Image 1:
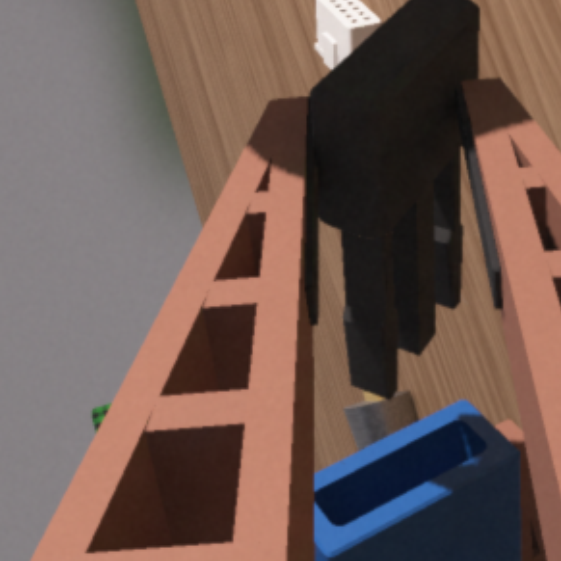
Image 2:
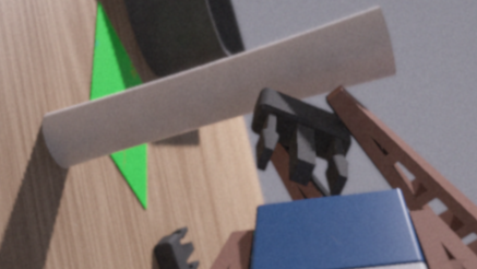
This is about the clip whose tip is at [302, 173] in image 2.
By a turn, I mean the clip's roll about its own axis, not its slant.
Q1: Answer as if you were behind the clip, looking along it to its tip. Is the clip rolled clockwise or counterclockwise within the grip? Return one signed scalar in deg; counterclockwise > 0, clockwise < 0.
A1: -30.9

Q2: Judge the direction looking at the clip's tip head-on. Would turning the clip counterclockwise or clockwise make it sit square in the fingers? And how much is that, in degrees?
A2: 30.9 deg clockwise

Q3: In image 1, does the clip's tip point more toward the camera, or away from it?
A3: Away

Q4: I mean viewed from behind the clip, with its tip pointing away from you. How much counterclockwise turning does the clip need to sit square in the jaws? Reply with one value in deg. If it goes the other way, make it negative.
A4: 30.9

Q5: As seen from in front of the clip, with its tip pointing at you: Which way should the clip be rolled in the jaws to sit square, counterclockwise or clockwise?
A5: Clockwise
